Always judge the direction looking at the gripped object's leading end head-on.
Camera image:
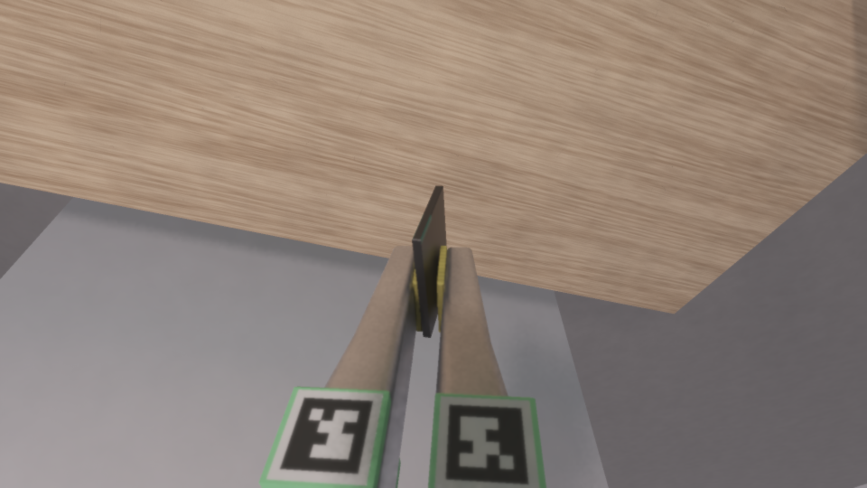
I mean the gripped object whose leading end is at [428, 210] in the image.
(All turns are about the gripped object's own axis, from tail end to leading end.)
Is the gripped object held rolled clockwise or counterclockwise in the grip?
Clockwise

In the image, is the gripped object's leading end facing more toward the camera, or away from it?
Toward

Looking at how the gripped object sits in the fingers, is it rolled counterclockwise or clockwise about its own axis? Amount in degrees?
9° clockwise
